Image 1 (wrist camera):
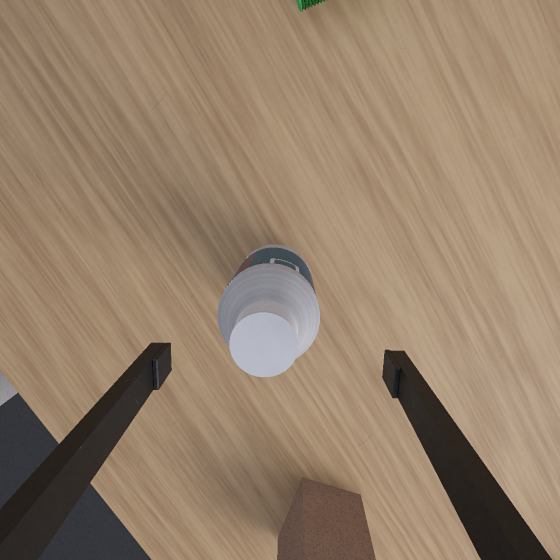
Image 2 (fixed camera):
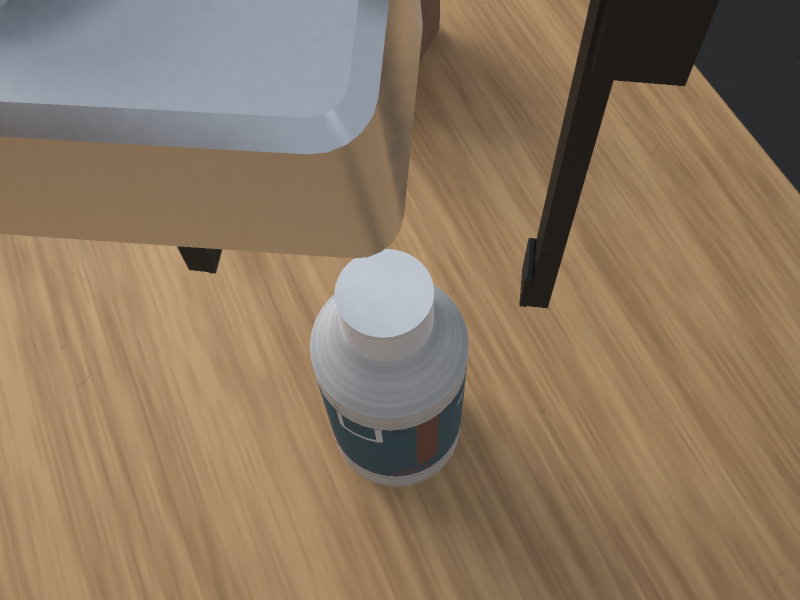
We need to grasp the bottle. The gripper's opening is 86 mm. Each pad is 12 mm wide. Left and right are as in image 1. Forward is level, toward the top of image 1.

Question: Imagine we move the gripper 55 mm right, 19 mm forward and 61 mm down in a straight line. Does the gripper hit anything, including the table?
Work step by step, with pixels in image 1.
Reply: Path of the gripper's tip: [276, 359] to [381, 280]
Height above the table: 115 mm to 55 mm
After 33 mm, a finger hits the bottle at [231, 323].
Answer: Yes.
